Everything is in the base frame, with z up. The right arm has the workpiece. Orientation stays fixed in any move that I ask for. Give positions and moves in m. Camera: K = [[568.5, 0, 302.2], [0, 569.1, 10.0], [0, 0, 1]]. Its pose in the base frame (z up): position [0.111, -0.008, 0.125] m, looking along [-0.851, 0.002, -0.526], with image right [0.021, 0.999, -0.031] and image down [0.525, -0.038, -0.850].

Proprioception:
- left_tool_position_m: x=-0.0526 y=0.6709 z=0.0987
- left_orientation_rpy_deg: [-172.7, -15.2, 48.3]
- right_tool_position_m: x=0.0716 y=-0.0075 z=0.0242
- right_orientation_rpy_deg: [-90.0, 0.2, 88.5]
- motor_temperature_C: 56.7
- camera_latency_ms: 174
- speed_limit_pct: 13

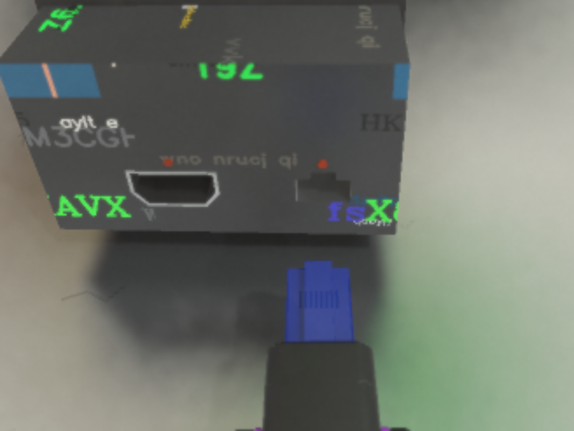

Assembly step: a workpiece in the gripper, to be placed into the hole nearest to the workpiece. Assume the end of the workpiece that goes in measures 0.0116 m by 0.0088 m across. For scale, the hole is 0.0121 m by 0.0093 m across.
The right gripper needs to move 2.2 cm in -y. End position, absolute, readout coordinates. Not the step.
x=0.0716 y=-0.0295 z=0.0242
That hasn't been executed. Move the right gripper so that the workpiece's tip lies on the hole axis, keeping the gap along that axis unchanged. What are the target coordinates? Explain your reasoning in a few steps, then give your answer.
Now at x=0.0716 y=-0.0075 z=0.0242
Move by x=0.0000 y=0.0007 z=0.0018
x: 0.0716 + 0.0000 = 0.0716
y: -0.0075 + 0.0007 = -0.0068
z: 0.0242 + 0.0018 = 0.0260
Answer: x=0.0716 y=-0.0068 z=0.0260
